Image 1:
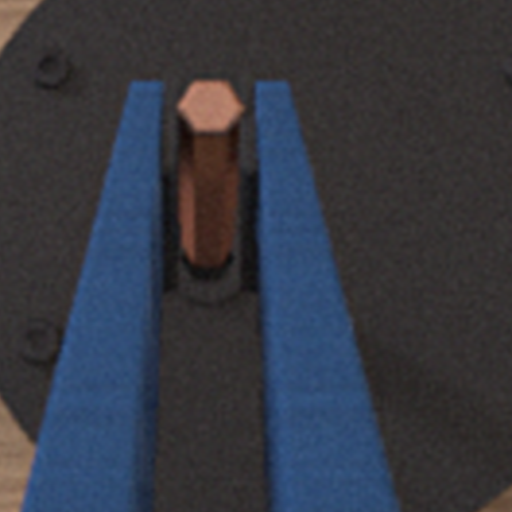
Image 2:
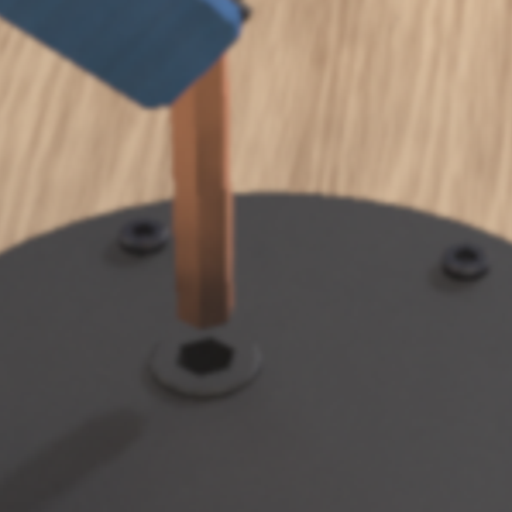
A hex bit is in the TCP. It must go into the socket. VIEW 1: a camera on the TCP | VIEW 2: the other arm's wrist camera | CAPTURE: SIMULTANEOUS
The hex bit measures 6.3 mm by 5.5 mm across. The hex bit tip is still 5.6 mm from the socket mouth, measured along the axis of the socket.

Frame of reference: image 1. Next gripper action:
It's lined up and straight, so push it straight in.
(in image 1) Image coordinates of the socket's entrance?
(207, 257)
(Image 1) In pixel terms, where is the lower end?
(207, 244)
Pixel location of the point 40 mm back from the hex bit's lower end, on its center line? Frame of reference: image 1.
(210, 131)
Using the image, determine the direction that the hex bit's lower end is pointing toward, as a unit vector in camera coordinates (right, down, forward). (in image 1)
[-0.01, 0.40, 0.92]
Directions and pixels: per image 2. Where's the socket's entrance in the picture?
(205, 356)
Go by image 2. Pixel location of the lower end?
(205, 314)
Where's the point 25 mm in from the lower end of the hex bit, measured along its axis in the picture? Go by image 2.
(200, 118)
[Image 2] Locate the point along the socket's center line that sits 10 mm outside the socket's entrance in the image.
(203, 281)
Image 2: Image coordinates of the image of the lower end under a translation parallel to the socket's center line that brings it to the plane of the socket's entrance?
(206, 356)
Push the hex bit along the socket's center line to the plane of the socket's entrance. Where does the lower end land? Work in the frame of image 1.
(207, 257)
